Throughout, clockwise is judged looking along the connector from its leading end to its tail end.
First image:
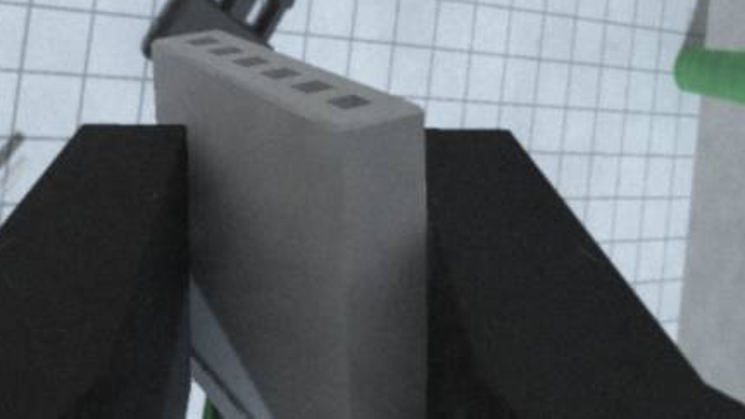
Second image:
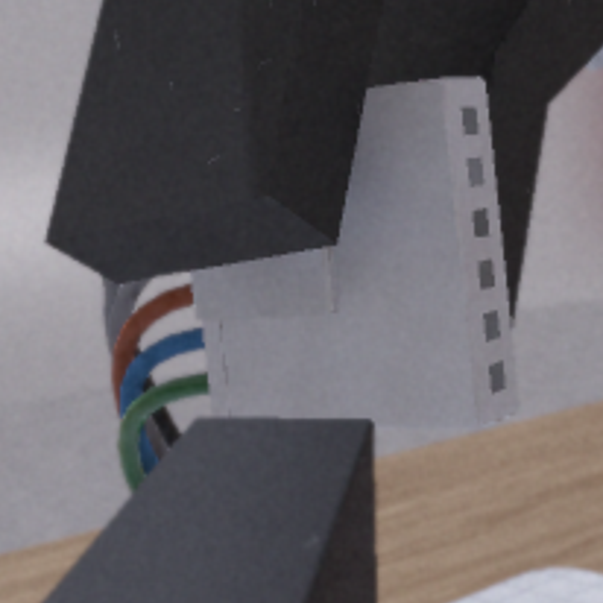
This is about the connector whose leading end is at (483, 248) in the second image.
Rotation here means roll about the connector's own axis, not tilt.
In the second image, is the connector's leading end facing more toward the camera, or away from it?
Toward

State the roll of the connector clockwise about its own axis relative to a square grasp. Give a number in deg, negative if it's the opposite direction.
-31.9
